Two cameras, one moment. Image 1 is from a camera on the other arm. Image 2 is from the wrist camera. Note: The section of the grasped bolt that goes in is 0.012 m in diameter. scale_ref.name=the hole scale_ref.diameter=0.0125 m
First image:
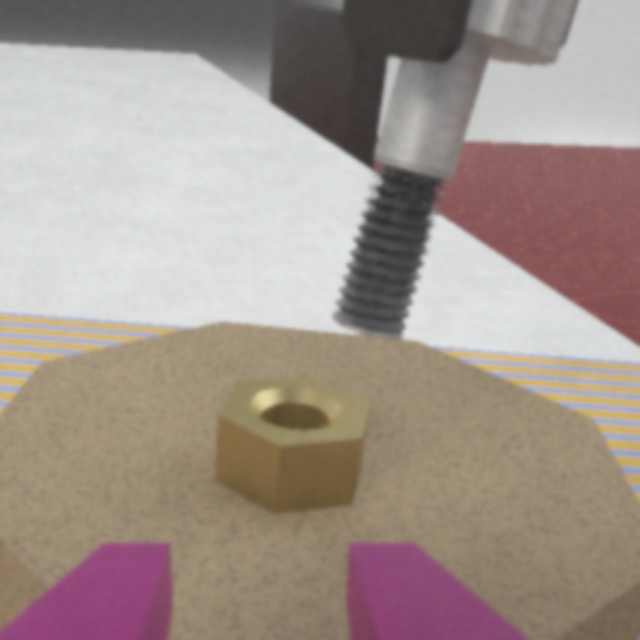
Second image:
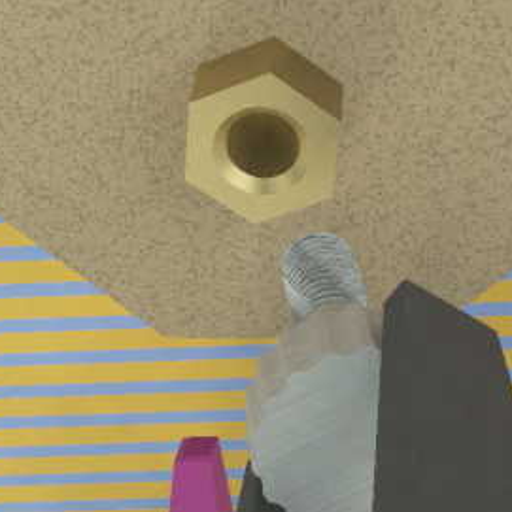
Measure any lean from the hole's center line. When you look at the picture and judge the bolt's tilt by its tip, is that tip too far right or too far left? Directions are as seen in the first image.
The tip is too far left.
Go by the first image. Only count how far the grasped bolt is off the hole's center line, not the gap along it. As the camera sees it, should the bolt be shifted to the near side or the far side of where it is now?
the far side
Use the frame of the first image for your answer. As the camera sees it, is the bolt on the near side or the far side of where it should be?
the near side
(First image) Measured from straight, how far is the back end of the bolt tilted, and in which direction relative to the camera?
9°, away from the camera
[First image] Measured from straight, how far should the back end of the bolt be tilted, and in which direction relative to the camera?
9°, toward the camera
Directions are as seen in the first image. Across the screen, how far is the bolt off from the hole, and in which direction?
9.9 mm to the right
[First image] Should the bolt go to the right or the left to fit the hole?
It should go to the left.
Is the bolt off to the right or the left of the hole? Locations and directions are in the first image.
It's off to the right.
